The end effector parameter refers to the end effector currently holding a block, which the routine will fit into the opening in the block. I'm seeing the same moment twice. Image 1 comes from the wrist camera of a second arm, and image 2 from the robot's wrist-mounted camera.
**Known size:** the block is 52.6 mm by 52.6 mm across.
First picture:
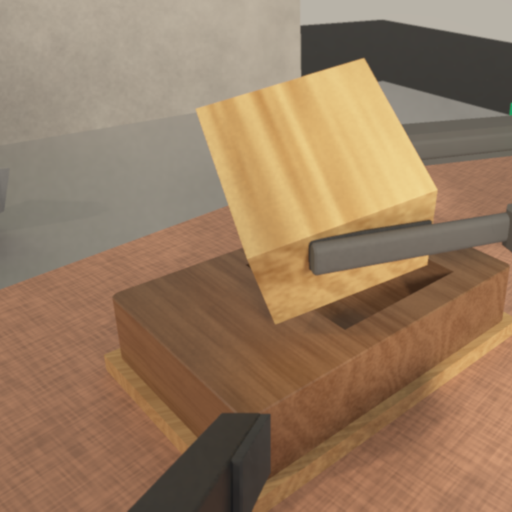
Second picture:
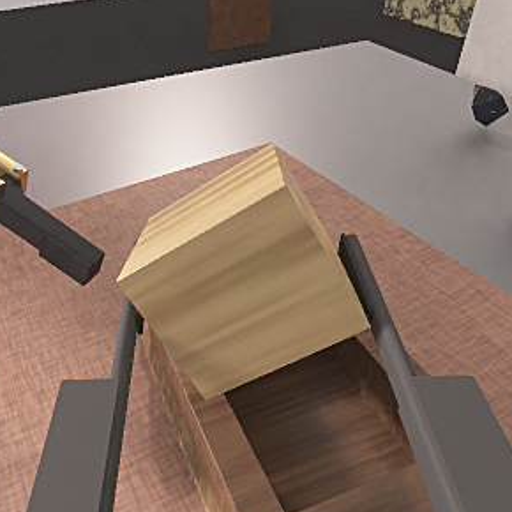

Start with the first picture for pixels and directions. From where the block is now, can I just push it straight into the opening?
No. Tilt the block's rear end 4 degrees to the right and 35 degrees further from the camera, pivoting on its leading end. Turn it 21 degrees anticlockwise, as seen from its rear end. Move the block 9.3 mm to the right and 18.1 mm further from the camera. Then guide it straight in.

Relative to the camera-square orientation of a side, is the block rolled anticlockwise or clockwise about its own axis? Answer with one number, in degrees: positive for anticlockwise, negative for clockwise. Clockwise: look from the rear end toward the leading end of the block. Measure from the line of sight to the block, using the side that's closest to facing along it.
12
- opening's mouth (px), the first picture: (350, 268)
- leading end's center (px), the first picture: (325, 228)
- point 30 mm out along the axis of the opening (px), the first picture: (352, 197)
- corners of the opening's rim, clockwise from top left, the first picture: (245, 264), (354, 223), (454, 271), (344, 330)
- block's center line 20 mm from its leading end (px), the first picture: (320, 198)
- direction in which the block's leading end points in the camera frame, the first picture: [-0.02, 0.52, 0.85]
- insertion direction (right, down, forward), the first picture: [-0.05, 0.92, 0.40]
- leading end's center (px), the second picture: (278, 318)
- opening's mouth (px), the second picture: (319, 402)
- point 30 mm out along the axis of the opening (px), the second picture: (330, 344)
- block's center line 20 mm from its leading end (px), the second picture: (247, 272)
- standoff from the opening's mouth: 26.0 mm
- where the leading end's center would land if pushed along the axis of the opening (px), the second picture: (273, 367)
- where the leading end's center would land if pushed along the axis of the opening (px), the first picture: (325, 293)
